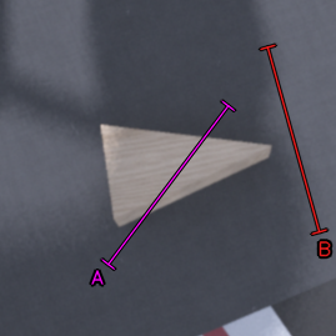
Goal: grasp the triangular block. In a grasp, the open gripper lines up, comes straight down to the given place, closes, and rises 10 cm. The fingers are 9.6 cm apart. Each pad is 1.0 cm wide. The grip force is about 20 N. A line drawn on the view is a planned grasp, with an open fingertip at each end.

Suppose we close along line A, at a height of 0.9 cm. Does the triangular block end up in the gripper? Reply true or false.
true
